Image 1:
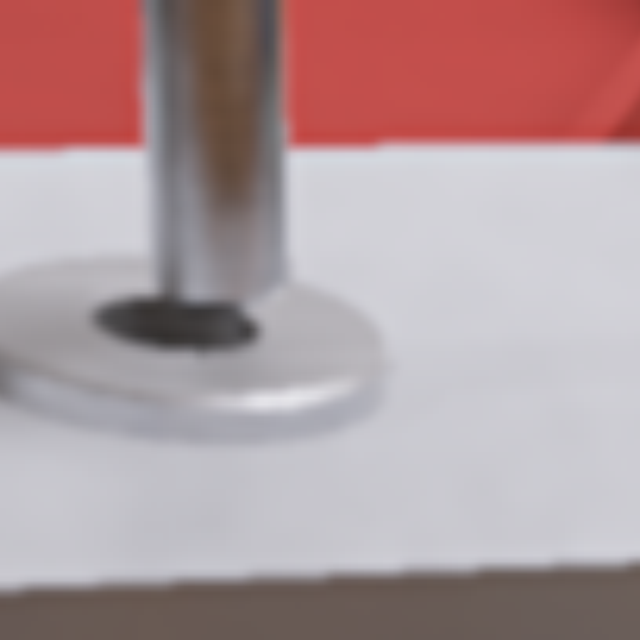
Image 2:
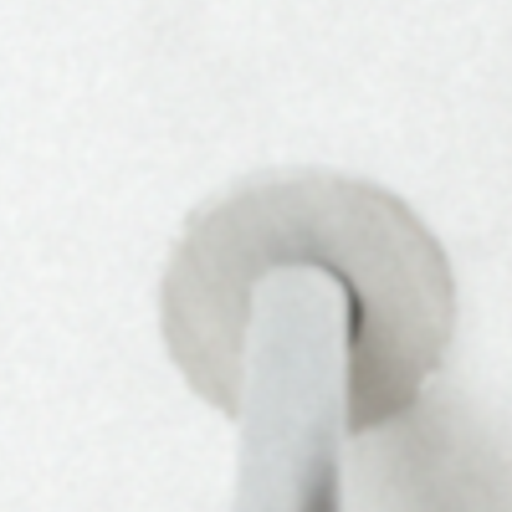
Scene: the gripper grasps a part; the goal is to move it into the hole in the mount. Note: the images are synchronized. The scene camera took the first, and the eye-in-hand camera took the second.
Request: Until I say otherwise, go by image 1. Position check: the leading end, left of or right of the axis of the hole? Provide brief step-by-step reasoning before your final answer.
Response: Leading end at (220, 294), hole at (176, 323)
Gap along the axis ≈ 1.7 mm
Pushed straight in, it lands at (217, 327)
Its miss has a component of 41.3 px right
Scale that way ≈ 19.7 px/mm
Offset = 41.3 / 19.7 = 2.1 mm
So: Right
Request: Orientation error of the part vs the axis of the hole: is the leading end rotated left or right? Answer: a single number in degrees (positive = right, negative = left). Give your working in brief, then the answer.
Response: Leading end at (220, 294)
10 mm back along its center line: (214, 96)
If it were straight, that would be at (238, 97)
The difference has a component of 23.5 px left
At about 20.19 px/mm, that's 23.5 / 20.19 = 1.2 mm
Its rear end leans asin(1.2 / 10) = 7° that way, so its leading end points right
So: 7
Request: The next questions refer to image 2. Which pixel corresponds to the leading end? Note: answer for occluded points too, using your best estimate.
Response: (298, 298)
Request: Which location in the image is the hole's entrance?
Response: (303, 313)
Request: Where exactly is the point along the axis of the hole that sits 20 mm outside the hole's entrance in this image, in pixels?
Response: (290, 450)
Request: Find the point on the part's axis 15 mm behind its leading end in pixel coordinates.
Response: (292, 420)
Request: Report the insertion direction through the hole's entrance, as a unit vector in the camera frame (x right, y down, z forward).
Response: [0.02, -0.48, 0.87]
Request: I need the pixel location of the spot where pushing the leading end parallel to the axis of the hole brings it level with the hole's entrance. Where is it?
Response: (299, 288)
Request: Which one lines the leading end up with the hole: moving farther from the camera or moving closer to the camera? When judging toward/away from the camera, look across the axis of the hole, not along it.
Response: Farther
